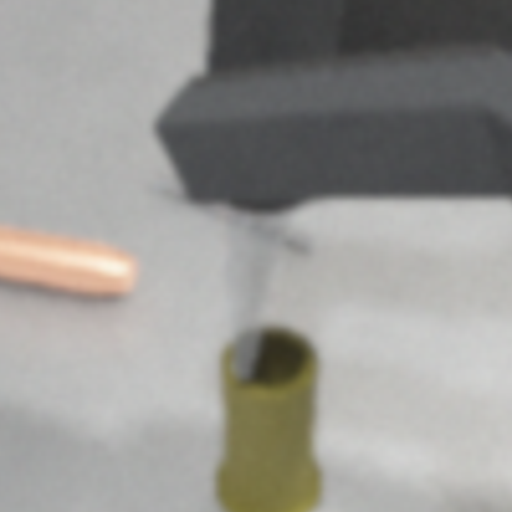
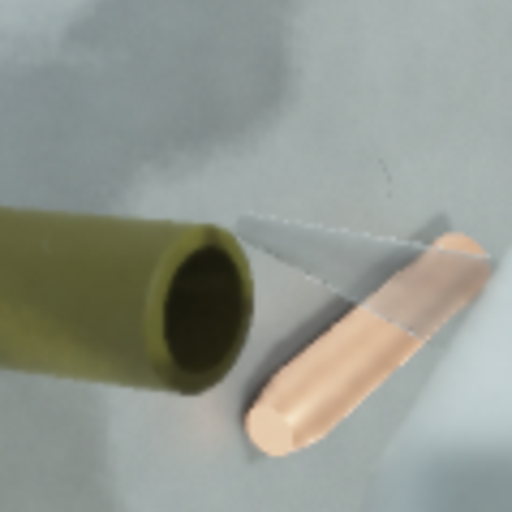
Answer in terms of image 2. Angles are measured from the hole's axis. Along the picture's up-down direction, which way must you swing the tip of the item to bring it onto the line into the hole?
Downward

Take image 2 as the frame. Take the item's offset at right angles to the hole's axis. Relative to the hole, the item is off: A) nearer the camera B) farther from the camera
A

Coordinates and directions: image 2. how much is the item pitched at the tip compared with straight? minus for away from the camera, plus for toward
+6°

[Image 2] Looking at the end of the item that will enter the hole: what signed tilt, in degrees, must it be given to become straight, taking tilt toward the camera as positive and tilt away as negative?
-6°

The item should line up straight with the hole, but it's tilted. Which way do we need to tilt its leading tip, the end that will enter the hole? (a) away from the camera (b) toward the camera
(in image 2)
a

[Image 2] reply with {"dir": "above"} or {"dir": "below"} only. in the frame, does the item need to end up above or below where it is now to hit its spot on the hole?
{"dir": "below"}

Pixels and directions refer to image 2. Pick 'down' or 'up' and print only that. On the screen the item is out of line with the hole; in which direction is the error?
up

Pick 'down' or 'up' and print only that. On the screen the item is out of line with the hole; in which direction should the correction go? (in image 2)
down
